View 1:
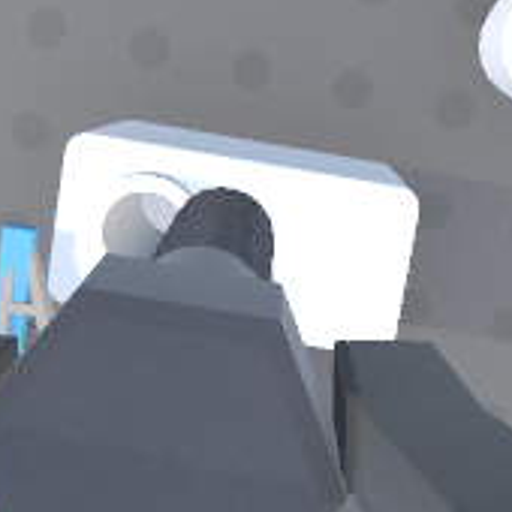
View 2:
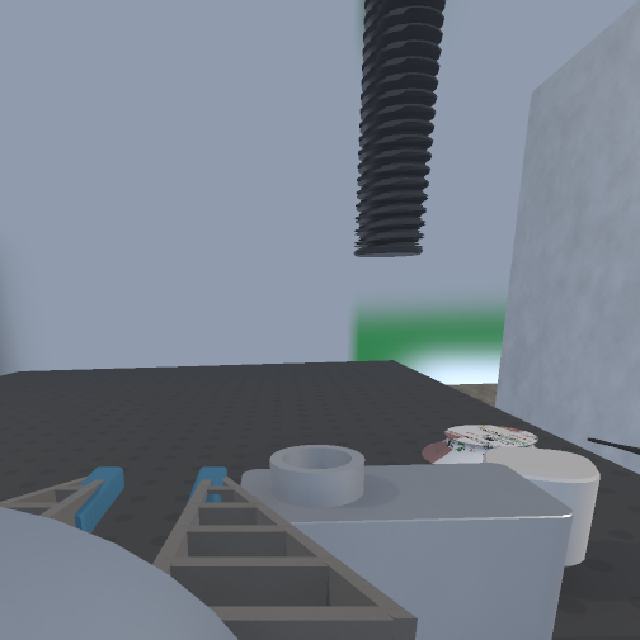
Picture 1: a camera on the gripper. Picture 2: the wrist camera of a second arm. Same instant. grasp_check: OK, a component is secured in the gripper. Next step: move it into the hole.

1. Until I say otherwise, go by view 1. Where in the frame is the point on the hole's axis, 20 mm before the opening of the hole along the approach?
(132, 246)
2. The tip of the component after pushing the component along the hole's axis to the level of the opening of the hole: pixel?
(238, 201)
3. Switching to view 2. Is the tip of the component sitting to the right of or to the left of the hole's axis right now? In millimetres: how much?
right, 19.2 mm
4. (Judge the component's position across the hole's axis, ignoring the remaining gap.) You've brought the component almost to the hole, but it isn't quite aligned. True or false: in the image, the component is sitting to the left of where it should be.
False
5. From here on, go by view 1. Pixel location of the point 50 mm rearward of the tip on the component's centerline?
(204, 298)
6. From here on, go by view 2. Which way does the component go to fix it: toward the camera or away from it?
Toward the camera, 15.0 mm.
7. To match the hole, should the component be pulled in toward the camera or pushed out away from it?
Pulled in
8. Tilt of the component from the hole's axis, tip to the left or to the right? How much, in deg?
left, 1°
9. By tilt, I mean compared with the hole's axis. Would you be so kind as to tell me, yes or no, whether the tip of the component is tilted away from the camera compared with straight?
Yes
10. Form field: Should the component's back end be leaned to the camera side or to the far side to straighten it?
The back end should be leaned 2° to the far side.
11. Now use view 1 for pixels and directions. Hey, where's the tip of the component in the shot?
(222, 236)
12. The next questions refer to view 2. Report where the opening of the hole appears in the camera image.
(316, 457)
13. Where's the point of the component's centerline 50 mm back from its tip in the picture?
(402, 40)
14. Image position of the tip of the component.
(387, 255)
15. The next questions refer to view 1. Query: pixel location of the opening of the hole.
(144, 233)
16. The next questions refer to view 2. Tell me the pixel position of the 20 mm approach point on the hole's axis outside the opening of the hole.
(316, 391)
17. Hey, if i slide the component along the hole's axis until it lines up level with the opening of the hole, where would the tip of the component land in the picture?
(379, 445)
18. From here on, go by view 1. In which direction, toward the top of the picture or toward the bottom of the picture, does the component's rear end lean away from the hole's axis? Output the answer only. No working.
down
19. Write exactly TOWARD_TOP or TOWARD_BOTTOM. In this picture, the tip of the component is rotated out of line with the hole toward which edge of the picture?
TOWARD_TOP
